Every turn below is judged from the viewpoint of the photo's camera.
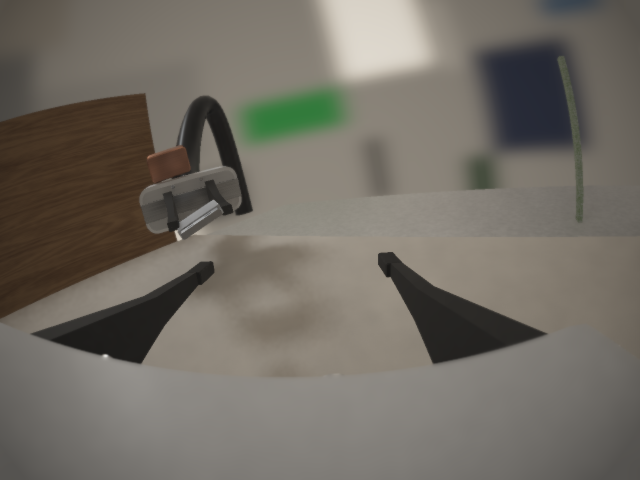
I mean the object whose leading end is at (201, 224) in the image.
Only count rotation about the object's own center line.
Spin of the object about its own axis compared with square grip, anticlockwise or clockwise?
Anticlockwise
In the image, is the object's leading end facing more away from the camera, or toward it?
Toward
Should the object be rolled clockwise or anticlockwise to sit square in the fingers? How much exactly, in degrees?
17 degrees clockwise
